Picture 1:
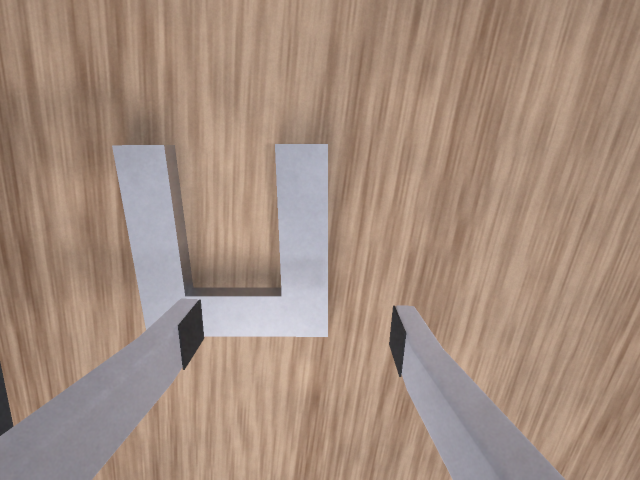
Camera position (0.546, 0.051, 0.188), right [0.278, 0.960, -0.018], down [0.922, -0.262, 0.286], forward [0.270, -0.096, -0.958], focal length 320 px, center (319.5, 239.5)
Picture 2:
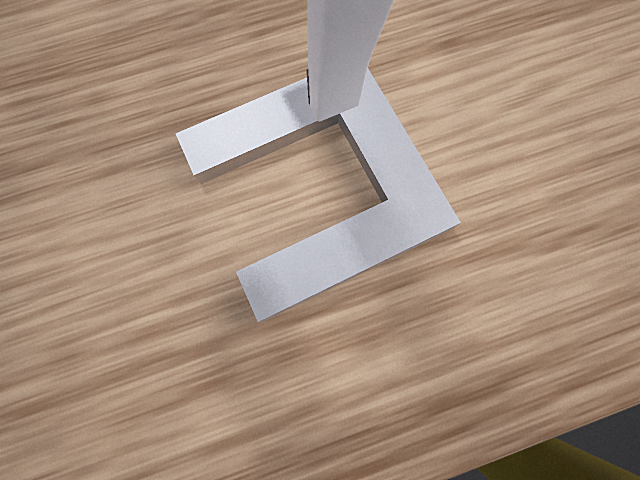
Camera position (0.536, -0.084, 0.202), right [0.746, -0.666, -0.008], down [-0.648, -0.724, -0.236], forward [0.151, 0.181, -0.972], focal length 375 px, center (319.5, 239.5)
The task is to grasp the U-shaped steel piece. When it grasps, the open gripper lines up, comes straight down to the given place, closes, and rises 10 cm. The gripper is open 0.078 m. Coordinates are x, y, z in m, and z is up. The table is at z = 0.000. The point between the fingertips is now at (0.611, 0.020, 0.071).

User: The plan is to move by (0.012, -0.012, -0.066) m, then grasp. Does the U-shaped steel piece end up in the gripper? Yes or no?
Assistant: No

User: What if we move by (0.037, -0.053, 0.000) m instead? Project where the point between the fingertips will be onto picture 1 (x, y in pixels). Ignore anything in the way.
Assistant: (210, 417)

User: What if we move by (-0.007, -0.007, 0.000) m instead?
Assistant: (275, 312)

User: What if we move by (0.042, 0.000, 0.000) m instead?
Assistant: (324, 402)

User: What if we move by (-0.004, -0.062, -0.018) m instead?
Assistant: (175, 326)
